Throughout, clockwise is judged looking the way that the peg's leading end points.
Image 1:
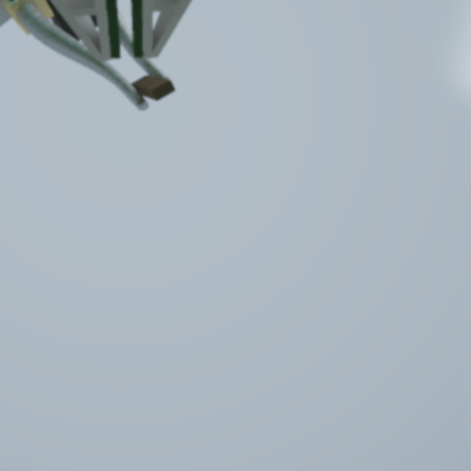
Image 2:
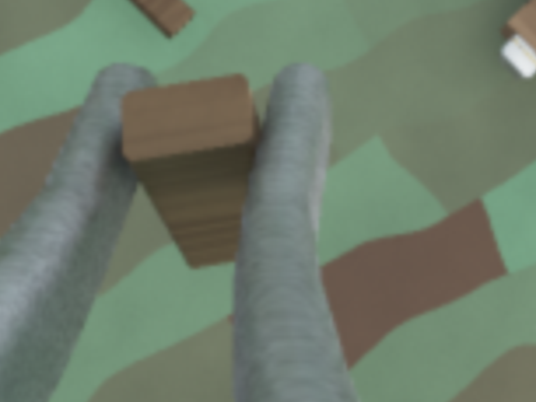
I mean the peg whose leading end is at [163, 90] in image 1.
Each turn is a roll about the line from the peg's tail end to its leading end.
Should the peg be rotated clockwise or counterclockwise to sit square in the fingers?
clockwise
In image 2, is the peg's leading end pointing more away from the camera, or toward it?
away
